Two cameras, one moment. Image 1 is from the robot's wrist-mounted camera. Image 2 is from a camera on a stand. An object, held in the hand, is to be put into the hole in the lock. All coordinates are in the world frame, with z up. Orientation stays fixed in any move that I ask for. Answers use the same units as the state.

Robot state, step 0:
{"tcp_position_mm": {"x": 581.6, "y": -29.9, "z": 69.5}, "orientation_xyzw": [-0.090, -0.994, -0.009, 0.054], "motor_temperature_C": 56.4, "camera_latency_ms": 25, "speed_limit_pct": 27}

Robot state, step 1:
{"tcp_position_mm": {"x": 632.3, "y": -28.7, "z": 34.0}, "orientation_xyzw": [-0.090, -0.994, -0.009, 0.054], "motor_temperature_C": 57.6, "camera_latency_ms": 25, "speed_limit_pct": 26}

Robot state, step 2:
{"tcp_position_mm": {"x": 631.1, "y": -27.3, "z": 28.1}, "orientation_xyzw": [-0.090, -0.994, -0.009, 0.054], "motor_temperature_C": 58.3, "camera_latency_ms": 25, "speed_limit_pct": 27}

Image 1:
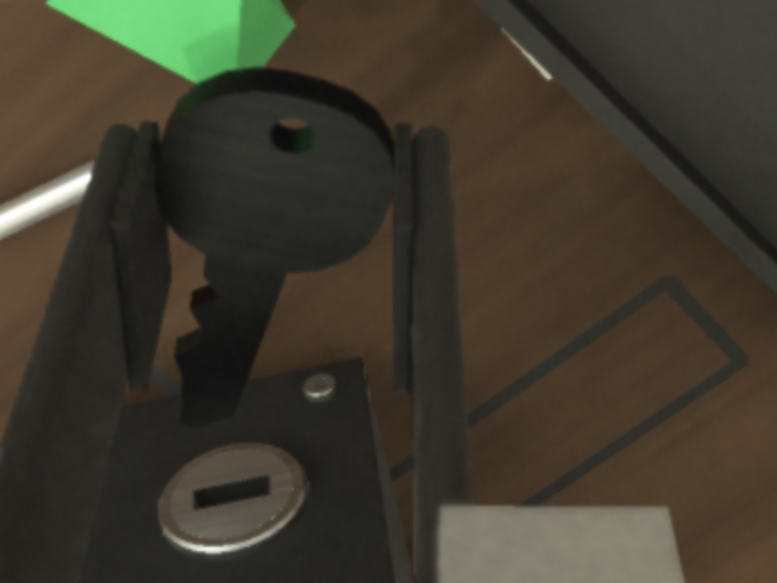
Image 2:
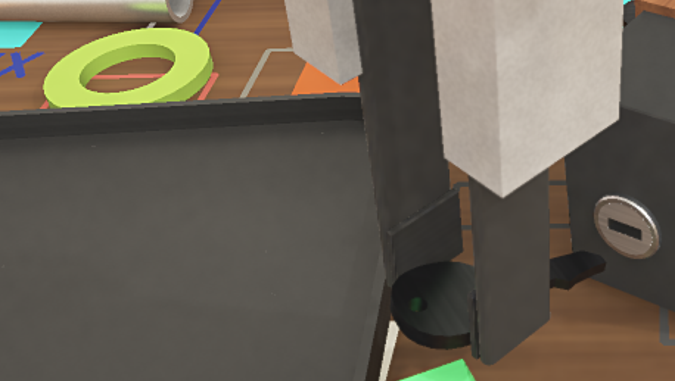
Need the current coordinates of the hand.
{"x": 631.1, "y": -27.3, "z": 28.1}
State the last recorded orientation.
[-0.090, -0.994, -0.009, 0.054]
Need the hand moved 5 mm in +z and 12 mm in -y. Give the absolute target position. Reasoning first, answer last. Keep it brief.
Now at {"x": 631.1, "y": -27.3, "z": 28.1}
Move by {"x": 0.0, "y": -12.0, "z": 5.0}
x: 631.1 + 0.0 = 631.1
y: -27.3 - 12.0 = -39.3
z: 28.1 + 5.0 = 33.1
=> {"x": 631.1, "y": -39.3, "z": 33.1}
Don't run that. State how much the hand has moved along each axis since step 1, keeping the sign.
{"x": -1.2, "y": 1.4, "z": -5.9}
